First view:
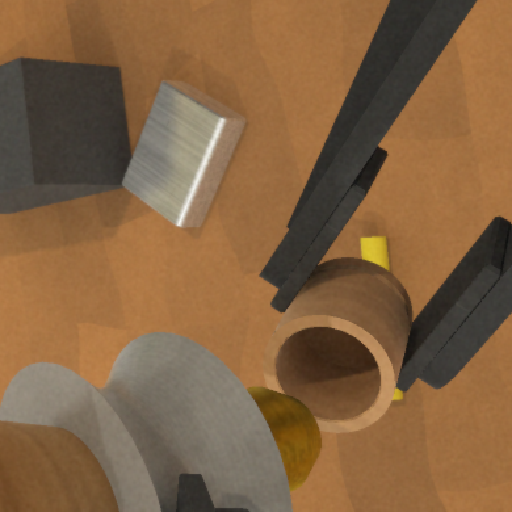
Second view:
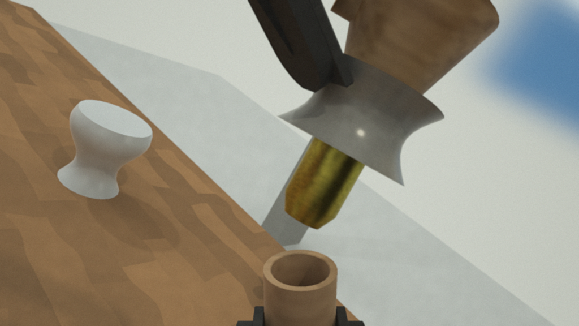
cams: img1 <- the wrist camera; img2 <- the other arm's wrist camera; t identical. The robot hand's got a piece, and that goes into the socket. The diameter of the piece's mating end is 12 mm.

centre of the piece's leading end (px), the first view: [293, 430]
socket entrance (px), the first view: [326, 374]
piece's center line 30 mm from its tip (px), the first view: [86, 502]
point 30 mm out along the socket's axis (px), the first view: [276, 500]
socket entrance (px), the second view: [300, 268]
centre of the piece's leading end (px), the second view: [301, 219]
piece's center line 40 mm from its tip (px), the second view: [397, 48]
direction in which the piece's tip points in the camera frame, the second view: [-0.48, 0.87, 0.07]
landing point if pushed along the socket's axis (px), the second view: [301, 258]
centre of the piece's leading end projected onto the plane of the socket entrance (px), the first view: [308, 395]
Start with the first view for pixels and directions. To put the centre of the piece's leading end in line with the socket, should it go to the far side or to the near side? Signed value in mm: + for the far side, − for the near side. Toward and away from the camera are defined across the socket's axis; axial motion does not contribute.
-4
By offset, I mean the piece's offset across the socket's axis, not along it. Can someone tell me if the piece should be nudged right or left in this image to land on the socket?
It should be nudged right.
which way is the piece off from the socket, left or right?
left
